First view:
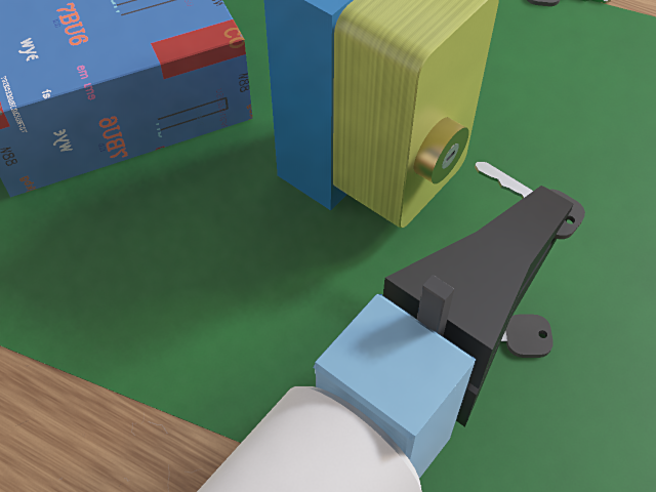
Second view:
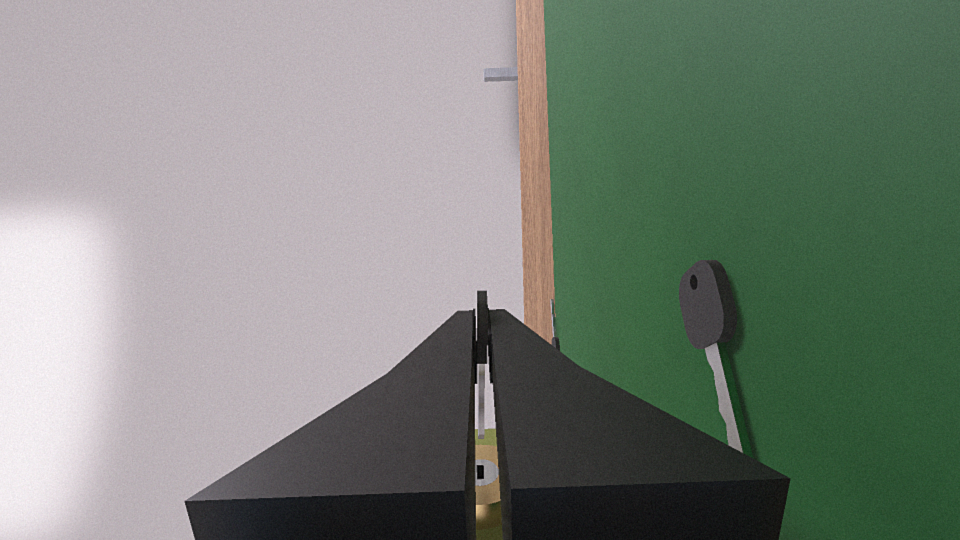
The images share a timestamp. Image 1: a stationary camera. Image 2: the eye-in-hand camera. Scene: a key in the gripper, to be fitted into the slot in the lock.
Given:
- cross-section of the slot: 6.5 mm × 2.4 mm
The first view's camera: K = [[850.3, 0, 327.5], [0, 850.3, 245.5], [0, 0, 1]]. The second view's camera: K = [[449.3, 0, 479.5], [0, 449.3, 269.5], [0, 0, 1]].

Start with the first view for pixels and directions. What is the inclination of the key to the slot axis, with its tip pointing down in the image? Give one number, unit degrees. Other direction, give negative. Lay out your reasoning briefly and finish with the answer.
Tip at [476, 164]
30 mm back along its center line: [536, 201]
If it were straight, that would be at [537, 200]
The difference has a component of 1.6 px down in the image
At about 2.47 px/mm, that's 1.6 / 2.47 = 0.6 mm
Its tail end leans asin(0.6 / 30) = 1° that way, so its tip points up in the image
So: -1
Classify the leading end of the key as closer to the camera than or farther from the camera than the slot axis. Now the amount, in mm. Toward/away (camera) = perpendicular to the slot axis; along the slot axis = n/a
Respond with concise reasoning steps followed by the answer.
The first view: tip at [476, 164], slot at [450, 156]
The second view: tip at [481, 437], slot at [480, 472]
Let g be the gap along the axis, d the offset away from the first view's camera, and s the offset downward in the first view
s ≈ -2.4 mm
In the first view it looks 11.0 mm out along the axis: 0.96 g + 0.29 d = 11.0
In the second view it looks 0.7 mm across the axis (right is positive): 0.8 d + 0.6 s = 0.7
Solving: g = 10.7 mm, d = 2.7 mm
So: farther, 2.7 mm
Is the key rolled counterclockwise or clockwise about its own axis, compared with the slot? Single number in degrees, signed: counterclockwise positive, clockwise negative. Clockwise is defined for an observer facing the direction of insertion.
0
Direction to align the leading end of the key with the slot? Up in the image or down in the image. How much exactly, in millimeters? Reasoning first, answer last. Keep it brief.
Tip at [476, 164], slot at [450, 156]
Gap along the axis ≈ 10.7 mm
Pushed straight in, it lands at [455, 152]
Its miss has a component of 5.8 px up in the image
Scale that way ≈ 2.38 px/mm
Offset = 5.8 / 2.38 = 2.4 mm
So: down, 2.4 mm
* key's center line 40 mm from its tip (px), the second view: [482, 324]
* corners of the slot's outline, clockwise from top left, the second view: [476, 465], [483, 465], [484, 479], [476, 479]
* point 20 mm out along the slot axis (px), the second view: [478, 419]
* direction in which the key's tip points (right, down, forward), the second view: [-0.01, 0.96, 0.28]
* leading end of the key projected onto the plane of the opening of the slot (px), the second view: [482, 464]
